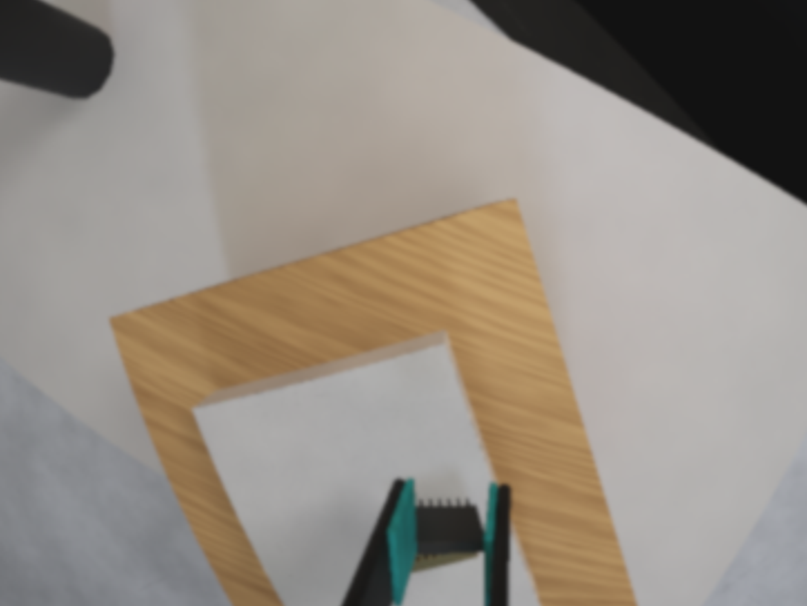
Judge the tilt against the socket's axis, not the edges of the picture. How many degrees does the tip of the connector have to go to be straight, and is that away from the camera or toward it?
4°, toward the camera

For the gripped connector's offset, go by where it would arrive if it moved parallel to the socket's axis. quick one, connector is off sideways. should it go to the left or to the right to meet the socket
to the left

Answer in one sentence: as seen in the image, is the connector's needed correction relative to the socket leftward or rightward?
Its needed correction is leftward.

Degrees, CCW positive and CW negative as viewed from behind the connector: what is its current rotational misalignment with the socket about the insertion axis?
-18°

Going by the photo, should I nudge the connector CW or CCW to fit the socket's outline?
Nudge it 18° CCW.

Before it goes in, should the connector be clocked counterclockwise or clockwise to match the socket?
counterclockwise

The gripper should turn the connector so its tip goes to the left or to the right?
So the tip goes to the right.

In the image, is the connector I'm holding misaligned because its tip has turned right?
No

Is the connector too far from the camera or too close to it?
Too close to the camera, by 22.1 mm.

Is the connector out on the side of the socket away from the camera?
No
